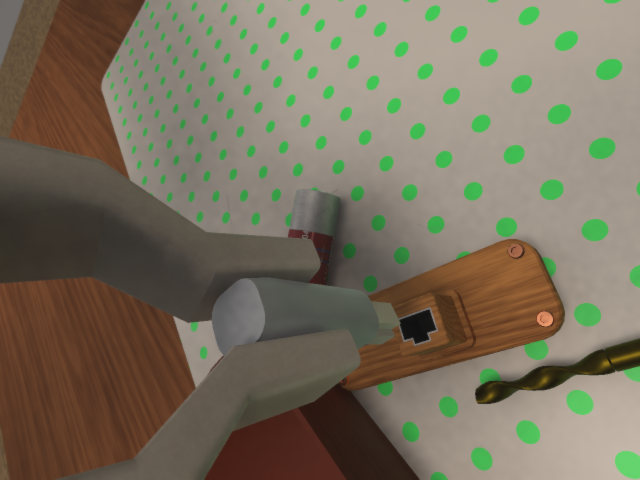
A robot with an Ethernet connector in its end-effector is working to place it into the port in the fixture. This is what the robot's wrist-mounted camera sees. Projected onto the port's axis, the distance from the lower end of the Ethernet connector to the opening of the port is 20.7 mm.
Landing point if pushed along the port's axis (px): x=413, y=323
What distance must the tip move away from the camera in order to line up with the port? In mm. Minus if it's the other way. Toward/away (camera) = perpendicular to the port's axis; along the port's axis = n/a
-1.3
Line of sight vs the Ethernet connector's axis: 31°
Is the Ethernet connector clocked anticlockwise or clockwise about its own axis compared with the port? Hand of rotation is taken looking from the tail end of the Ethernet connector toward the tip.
Anticlockwise
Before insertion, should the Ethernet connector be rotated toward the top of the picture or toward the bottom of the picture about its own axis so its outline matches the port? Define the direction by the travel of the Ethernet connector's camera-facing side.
Down
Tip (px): x=380, y=323
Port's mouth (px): x=416, y=324
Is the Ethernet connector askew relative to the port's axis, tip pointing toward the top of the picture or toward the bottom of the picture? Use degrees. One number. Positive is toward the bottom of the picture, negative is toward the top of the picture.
1
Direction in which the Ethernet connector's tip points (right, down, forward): [0.63, 0.17, 0.76]
